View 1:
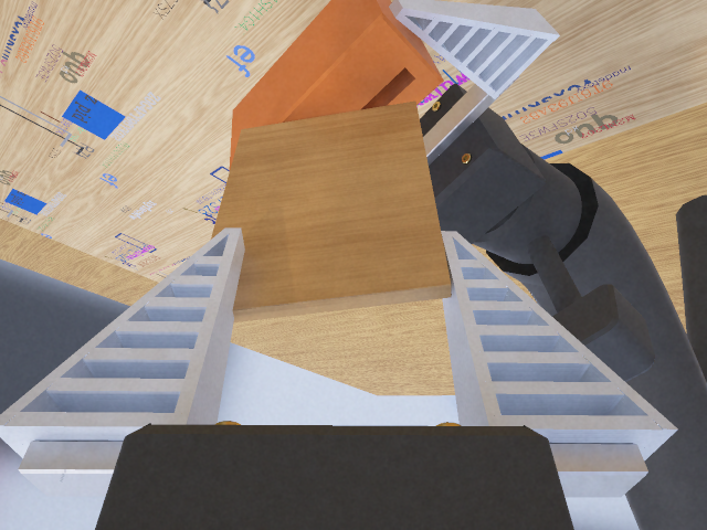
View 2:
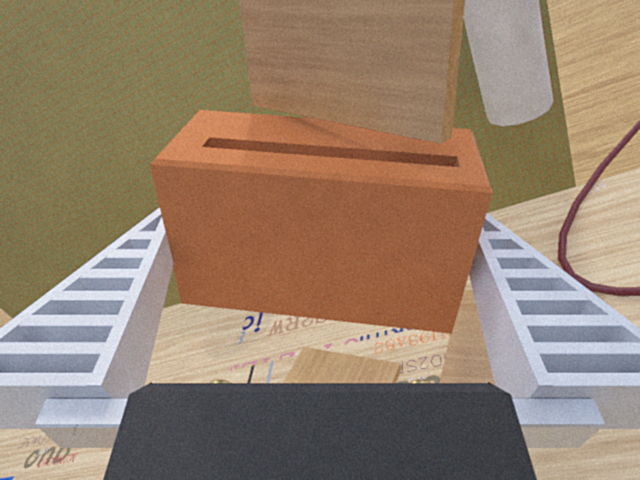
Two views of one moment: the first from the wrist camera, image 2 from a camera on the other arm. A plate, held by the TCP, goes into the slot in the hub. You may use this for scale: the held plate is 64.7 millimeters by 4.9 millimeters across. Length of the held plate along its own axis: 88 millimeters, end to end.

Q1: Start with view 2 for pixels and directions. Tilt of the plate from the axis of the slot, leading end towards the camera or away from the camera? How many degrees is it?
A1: towards, 6 deg

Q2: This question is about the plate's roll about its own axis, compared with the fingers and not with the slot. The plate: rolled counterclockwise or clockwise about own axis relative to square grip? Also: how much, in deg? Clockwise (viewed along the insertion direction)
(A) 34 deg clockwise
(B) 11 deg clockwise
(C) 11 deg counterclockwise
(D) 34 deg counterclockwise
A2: C

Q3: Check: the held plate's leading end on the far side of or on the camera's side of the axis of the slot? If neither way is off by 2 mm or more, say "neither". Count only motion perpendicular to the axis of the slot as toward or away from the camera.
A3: far side

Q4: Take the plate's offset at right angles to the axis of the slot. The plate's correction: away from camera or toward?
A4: Toward the camera.

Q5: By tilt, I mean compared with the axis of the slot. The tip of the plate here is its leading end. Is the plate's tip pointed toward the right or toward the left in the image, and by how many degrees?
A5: Toward the right, 4°

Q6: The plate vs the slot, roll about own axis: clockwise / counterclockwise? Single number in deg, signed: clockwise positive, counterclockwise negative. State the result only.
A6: 34

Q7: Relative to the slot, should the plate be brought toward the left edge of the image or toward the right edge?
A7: It should be brought toward the left edge.

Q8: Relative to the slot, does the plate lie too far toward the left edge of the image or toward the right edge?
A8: It lies too far toward the right edge.
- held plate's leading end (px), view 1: [328, 121]
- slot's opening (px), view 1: [345, 134]
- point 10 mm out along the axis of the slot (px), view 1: [348, 148]
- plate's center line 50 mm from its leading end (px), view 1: [323, 208]
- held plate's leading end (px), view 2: [338, 119]
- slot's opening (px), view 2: [328, 151]
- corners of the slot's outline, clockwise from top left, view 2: [209, 137], [457, 156], [460, 167], [201, 147]
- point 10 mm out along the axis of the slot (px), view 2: [330, 114]
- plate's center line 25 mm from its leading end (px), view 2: [334, 18]
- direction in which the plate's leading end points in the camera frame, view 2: [0.05, 0.86, 0.51]
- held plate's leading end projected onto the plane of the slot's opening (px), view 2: [337, 134]
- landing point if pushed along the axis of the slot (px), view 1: [327, 115]
